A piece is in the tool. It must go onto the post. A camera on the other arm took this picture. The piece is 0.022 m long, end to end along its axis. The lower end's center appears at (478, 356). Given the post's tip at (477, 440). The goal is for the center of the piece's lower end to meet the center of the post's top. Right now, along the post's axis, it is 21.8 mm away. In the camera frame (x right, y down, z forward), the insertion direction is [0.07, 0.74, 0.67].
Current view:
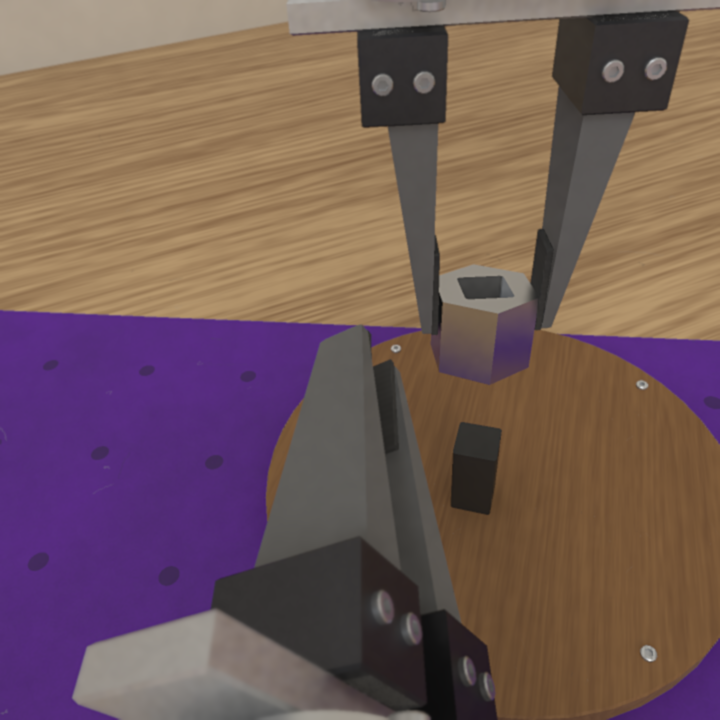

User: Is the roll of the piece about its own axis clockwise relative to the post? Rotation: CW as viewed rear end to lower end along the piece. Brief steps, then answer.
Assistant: Across its lower end, its midline runs from (434, 358) to (521, 354)
Matched to the post, that would run from (434, 350) to (522, 363)
So it's rolled about 21° anticlockwise
Answer: no

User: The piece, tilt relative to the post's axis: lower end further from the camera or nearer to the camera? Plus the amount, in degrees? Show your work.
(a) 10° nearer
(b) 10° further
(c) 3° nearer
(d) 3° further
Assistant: If it were straight, the piece would be seen about 48° from end-on
It's seen about 58° from end-on
Its rear end leans 58 - 48 = 10° further from the camera, so its lower end points nearer to the camera
Answer: a

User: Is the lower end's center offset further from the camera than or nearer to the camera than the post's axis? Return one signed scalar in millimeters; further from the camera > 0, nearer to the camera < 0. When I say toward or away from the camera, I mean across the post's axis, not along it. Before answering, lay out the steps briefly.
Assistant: Lower end at (478, 356), post at (477, 440)
Gap along the axis ≈ 21.8 mm
Pushed straight on, it lands at (474, 408)
Its miss has a component of 31.8 px further from the camera
Scale that way ≈ 2.47 px/mm
Offset = 31.8 / 2.47 = 12.9 mm
Answer: 12.9

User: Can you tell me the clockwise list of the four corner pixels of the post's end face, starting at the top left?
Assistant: (460, 421), (502, 428), (496, 461), (452, 453)

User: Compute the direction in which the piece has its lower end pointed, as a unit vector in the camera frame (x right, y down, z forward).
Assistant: [0.02, 0.84, 0.55]

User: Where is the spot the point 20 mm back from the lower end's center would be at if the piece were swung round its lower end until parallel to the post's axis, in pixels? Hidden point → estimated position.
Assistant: (482, 300)

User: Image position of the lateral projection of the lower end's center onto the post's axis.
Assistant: (482, 388)
